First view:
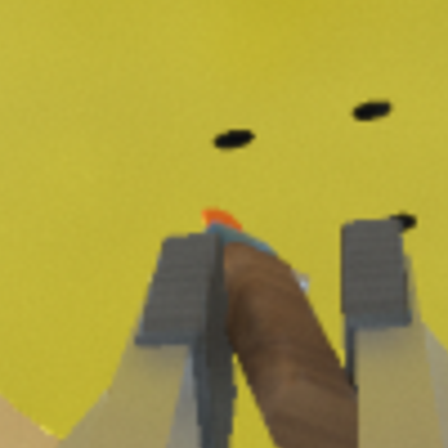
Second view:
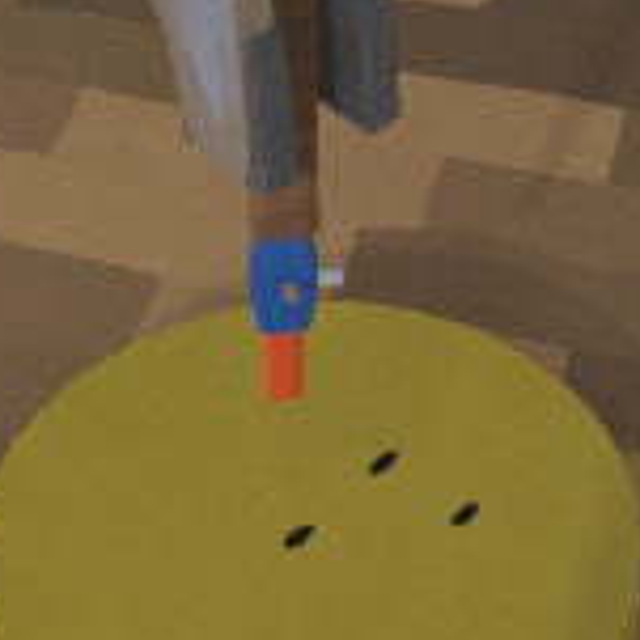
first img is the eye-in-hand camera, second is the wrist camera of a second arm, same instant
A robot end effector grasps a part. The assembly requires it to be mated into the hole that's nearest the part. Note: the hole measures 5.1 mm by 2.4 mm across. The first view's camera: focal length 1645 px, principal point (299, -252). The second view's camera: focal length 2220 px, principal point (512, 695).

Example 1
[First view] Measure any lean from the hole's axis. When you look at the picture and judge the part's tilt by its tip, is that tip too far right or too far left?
The tip is too far left.
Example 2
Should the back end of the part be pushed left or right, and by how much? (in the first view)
Left, 8°
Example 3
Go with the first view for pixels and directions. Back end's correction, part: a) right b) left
b
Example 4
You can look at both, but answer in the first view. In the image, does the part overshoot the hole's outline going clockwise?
Yes.
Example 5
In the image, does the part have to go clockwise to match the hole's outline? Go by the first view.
No.
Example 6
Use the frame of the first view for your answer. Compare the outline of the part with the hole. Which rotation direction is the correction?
Counterclockwise
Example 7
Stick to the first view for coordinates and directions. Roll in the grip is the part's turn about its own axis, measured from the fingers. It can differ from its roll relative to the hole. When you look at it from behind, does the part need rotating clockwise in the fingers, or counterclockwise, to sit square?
counterclockwise
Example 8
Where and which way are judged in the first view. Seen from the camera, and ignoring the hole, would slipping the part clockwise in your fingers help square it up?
No
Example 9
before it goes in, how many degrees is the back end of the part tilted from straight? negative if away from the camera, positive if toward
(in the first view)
+9°
